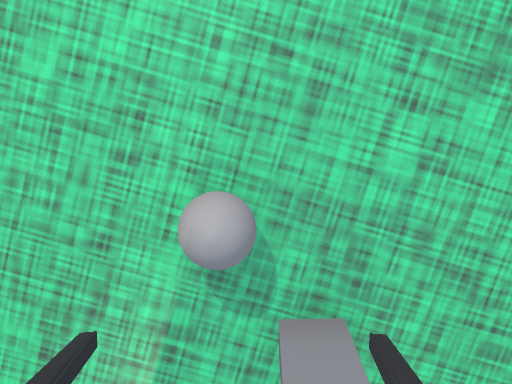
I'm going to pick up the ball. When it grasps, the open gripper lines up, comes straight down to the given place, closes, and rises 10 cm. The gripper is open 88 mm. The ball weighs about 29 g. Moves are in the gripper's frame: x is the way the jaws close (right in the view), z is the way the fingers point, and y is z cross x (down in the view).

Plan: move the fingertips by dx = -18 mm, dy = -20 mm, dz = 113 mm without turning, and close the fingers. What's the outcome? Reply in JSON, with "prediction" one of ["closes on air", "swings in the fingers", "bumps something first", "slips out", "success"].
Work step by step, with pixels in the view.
Open fingertips: [134, 207] and [291, 207]
Their height above the table: 30 mm
Way in: clear.
The fingers overlap it by 12 mm from their tips.
They meet a corner or a slope.
That's too steep for friction to hold.
Answer: {"prediction": "slips out"}
